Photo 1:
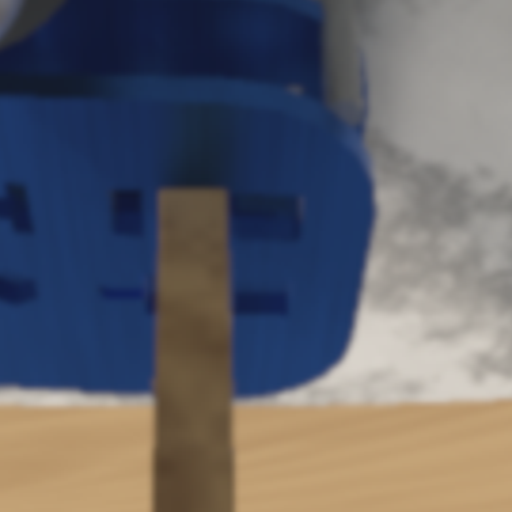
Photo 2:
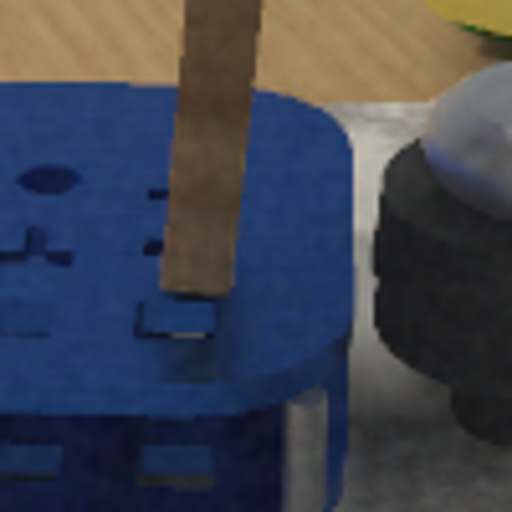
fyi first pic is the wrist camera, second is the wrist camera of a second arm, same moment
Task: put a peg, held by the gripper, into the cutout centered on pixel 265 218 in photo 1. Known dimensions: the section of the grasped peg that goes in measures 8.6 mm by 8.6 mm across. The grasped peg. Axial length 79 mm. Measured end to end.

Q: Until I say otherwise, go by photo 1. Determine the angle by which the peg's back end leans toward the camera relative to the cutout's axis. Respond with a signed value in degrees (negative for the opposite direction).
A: 5
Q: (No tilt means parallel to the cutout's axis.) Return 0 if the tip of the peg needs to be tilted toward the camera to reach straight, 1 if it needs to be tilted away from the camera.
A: 0
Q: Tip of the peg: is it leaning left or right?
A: Left.
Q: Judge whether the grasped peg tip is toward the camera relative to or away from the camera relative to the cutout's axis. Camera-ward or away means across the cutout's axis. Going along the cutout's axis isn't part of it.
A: Toward
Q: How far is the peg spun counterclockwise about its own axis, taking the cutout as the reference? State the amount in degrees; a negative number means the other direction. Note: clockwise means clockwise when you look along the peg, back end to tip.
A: 0
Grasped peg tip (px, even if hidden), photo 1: (193, 210)
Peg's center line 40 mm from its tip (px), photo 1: (193, 474)
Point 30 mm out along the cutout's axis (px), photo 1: (262, 416)
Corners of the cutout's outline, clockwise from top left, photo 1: (229, 193), (305, 195), (300, 242), (228, 240)
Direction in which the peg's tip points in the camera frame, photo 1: [0.00, -0.67, 0.75]
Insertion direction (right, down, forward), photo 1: [0.06, -0.73, 0.69]
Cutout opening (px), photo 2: (175, 320)
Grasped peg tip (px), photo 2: (196, 277)
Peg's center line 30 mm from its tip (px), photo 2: (219, 50)
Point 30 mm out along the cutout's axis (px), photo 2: (175, 83)
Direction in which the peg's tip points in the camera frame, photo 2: [-0.05, 0.78, 0.63]
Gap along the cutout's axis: 0.7 mm
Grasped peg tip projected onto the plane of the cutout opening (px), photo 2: (196, 282)
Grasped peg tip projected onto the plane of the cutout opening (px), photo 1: (193, 206)
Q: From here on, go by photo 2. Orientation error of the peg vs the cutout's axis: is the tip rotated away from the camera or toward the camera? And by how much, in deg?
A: Away, 3°
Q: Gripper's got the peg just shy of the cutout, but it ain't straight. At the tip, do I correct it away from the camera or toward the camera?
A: Toward
